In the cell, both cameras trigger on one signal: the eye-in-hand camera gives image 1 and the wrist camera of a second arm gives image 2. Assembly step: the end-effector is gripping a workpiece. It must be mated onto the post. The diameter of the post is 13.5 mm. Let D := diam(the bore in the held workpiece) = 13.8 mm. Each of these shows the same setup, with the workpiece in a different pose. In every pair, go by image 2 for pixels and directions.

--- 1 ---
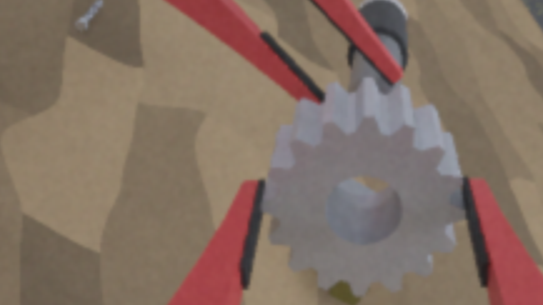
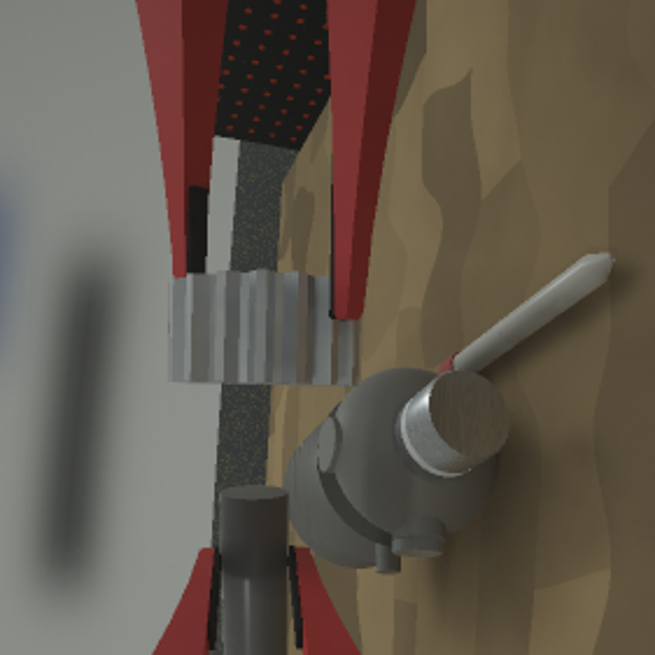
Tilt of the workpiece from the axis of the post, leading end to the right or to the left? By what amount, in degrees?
Left, 2 deg
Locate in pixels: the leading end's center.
(262, 383)
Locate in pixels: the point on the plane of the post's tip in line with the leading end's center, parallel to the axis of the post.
(263, 491)

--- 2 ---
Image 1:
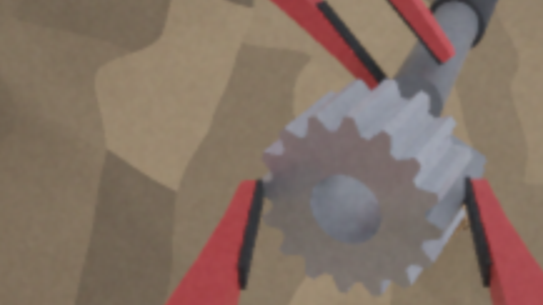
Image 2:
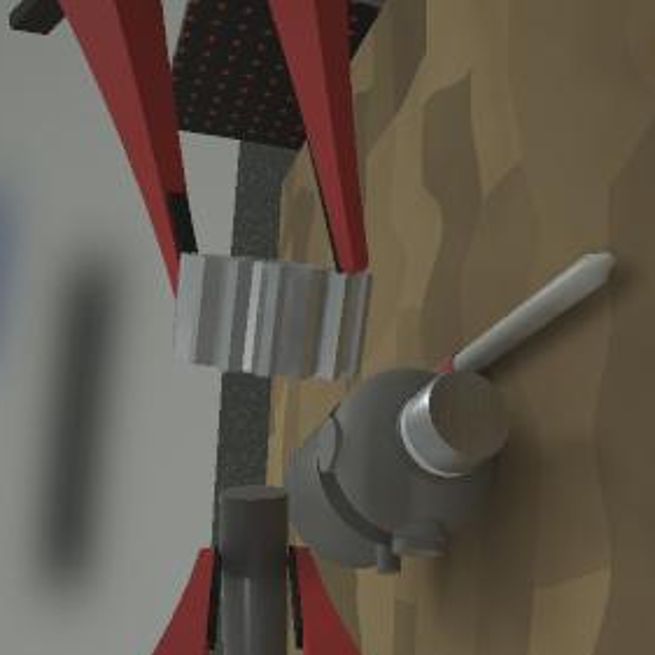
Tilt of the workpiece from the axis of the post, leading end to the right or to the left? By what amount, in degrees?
Left, 7 deg
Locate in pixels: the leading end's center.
(265, 361)
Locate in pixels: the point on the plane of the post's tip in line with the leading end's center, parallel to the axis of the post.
(266, 489)

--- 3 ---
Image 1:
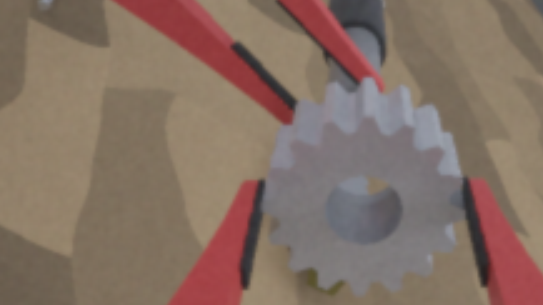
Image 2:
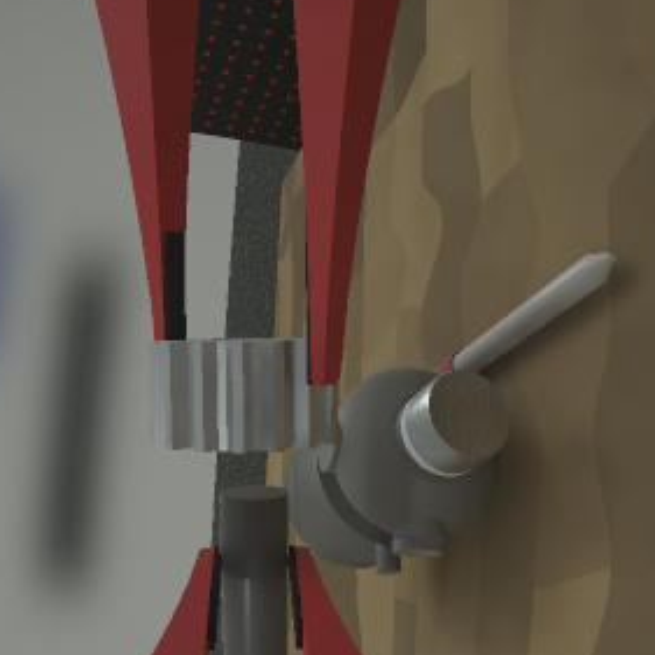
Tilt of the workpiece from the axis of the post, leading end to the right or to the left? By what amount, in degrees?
0 deg
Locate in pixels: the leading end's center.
(244, 438)
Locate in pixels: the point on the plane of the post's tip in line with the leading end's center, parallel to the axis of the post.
(244, 490)

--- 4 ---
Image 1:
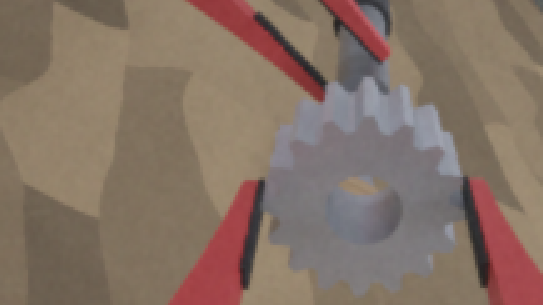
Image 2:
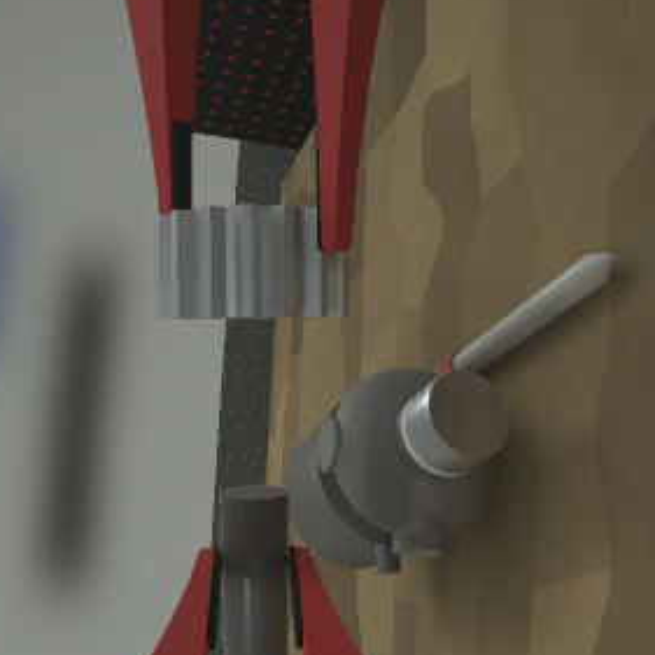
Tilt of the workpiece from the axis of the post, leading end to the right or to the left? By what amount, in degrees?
0 deg
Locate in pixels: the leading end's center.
(252, 317)
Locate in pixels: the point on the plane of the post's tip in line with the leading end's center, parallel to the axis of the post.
(253, 492)
